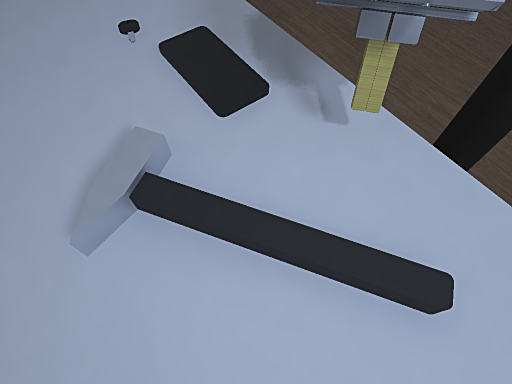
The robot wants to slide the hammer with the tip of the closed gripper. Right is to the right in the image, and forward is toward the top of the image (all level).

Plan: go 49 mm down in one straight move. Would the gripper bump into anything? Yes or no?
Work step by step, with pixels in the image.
Path of the gripper's tip: (364, 110) to (348, 146)
Height above the table: 43 mm to -6 mm
After 42 mm, a finger hits the table at (351, 140).
Answer: Yes
